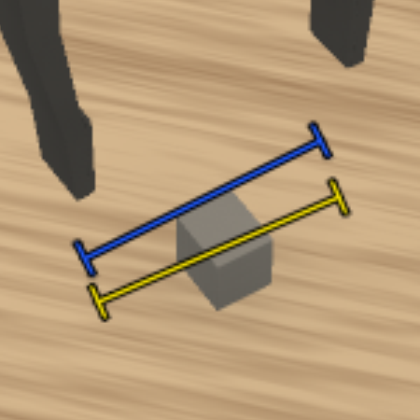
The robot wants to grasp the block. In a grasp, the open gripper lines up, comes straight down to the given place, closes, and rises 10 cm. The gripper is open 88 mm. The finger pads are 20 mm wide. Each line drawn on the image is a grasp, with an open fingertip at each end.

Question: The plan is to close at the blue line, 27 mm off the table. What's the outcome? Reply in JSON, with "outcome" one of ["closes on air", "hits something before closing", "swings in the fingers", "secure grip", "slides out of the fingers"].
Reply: {"outcome": "closes on air"}
